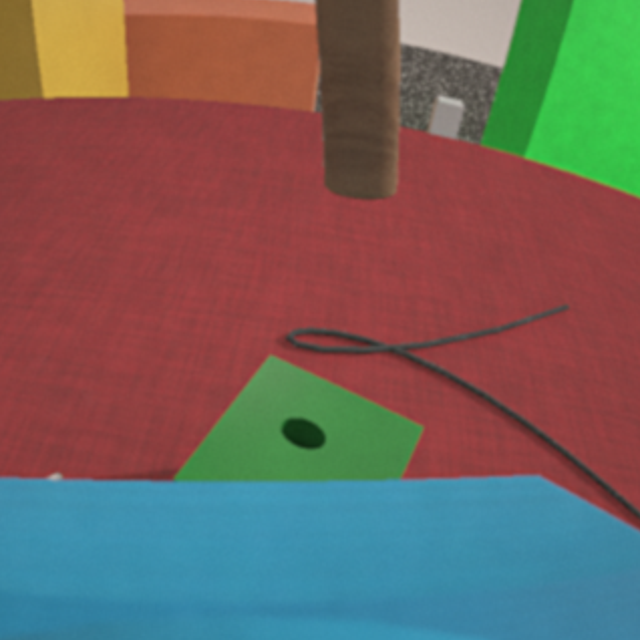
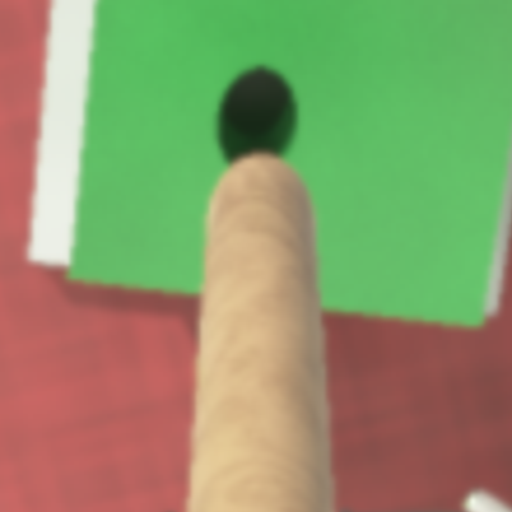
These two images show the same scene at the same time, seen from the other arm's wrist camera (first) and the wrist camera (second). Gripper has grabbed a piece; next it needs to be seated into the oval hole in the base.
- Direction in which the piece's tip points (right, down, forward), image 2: [0.03, -0.49, 0.87]
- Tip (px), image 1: [360, 189]
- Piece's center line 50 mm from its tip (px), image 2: [261, 468]
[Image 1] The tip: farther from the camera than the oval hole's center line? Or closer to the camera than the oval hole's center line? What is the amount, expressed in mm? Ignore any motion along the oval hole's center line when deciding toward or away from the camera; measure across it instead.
Closer, 0.2 mm
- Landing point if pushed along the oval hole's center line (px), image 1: [305, 434]
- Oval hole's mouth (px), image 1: [303, 433]
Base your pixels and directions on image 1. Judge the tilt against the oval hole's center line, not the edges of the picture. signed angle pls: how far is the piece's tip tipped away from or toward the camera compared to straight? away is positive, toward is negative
-2°
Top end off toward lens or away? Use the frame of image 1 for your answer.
away
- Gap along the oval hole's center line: 76.4 mm
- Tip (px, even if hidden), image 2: [261, 225]
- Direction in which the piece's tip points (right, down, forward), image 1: [0.11, 0.66, 0.74]
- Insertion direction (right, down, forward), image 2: [0.03, -0.33, 0.94]
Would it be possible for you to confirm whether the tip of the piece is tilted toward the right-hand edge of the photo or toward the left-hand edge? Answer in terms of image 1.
It is tilted toward the right-hand edge.
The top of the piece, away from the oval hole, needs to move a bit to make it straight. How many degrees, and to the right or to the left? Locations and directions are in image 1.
10° to the right
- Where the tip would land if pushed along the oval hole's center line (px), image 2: [257, 116]
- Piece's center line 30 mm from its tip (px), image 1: [358, 28]
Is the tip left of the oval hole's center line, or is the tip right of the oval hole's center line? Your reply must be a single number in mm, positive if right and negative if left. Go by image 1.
+0.7
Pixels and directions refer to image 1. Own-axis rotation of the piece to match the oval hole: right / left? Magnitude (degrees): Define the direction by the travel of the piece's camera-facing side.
Left, 8 degrees
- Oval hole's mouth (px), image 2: [257, 122]
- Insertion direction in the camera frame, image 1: [-0.04, 0.60, 0.80]
